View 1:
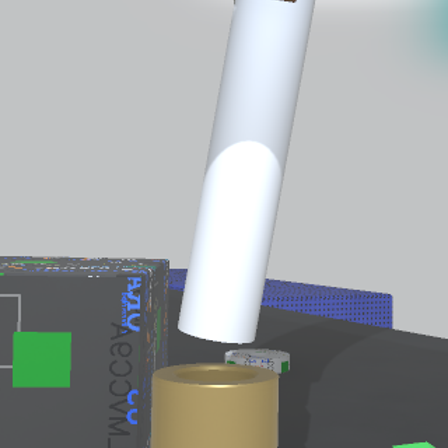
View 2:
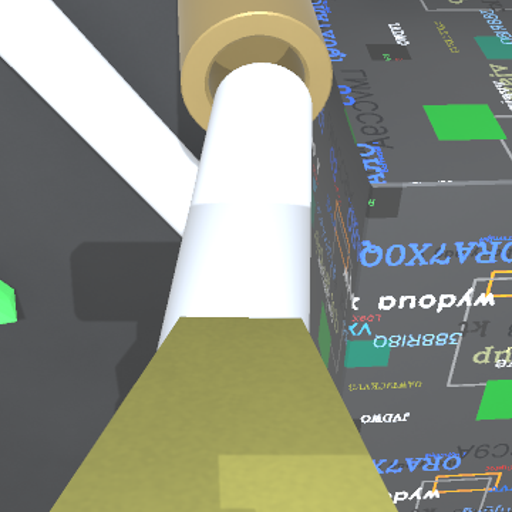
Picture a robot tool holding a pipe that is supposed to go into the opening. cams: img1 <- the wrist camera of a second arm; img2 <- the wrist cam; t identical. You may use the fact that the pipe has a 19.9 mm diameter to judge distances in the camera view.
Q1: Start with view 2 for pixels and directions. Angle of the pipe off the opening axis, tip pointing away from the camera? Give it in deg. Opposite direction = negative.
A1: +6

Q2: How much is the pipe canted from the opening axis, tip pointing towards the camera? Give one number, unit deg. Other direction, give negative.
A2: -6

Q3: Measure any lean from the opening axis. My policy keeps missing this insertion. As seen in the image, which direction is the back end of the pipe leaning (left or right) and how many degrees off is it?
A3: Left, 8 degrees

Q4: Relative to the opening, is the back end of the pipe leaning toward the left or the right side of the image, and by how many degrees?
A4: Toward the left side, 8 degrees

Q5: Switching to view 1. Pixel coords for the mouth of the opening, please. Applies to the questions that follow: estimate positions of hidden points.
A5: (215, 373)

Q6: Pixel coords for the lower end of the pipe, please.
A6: (216, 333)

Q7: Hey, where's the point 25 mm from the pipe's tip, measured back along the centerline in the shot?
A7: (233, 236)

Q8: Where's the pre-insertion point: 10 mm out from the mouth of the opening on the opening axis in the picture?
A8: (216, 334)

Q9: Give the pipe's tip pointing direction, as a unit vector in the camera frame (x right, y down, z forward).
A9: [-0.18, 0.98, 0.04]

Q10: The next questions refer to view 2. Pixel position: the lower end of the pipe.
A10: (262, 108)

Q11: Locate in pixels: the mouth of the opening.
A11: (257, 83)

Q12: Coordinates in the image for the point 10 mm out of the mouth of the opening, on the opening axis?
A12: (261, 107)

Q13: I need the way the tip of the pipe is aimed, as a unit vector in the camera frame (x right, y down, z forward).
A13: [0.07, -0.54, 0.84]

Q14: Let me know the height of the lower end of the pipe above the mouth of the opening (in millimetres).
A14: 10.3

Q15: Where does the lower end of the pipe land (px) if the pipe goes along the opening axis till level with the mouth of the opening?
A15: (258, 83)

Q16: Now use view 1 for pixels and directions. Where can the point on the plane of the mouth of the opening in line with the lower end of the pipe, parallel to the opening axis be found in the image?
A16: (215, 373)
